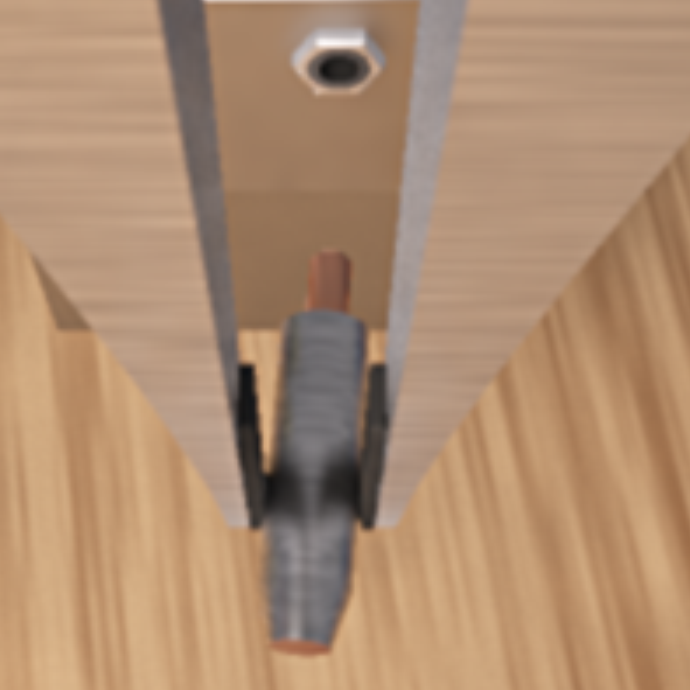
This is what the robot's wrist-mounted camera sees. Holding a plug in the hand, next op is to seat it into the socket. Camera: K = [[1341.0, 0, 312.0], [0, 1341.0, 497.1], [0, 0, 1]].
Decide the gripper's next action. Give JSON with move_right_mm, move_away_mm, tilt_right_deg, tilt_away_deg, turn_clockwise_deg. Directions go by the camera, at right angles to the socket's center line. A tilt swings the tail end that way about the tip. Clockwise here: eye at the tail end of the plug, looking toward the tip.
{"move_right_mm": 1.1, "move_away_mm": 0.9, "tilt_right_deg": 4, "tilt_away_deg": 1, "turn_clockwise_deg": 0}
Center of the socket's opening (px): (338, 69)
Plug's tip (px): (331, 257)
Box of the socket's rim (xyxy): [317, 55, 359, 82]
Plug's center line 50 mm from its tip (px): (301, 626)
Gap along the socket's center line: 30.4 mm
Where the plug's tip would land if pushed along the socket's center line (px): (330, 65)
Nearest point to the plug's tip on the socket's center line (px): (340, 260)
